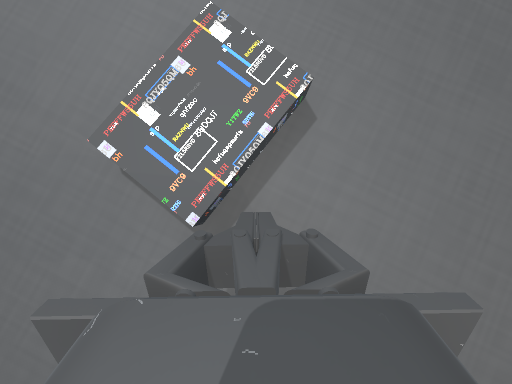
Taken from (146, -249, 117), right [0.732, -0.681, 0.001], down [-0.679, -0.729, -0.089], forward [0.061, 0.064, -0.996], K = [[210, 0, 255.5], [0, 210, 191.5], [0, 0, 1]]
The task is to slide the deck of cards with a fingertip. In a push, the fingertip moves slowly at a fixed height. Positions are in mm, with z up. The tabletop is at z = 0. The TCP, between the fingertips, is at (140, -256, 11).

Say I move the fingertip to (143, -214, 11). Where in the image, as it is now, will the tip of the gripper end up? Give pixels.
(204, 166)

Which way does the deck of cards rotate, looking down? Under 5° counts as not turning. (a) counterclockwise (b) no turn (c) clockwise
c

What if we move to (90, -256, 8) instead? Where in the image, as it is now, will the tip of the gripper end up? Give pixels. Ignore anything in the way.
(183, 298)
